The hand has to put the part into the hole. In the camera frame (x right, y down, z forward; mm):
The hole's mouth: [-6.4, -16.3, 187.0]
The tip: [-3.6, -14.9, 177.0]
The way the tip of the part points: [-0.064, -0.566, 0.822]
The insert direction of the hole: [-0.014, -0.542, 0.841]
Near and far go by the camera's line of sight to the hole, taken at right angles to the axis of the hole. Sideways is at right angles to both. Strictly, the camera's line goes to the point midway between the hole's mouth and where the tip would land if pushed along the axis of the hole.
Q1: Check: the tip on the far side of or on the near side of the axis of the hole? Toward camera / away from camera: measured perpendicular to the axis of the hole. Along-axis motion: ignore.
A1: near side
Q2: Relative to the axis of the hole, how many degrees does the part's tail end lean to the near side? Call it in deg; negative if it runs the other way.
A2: -2
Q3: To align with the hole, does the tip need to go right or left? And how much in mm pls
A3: left, 2.6 mm
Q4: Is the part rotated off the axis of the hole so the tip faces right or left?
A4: left
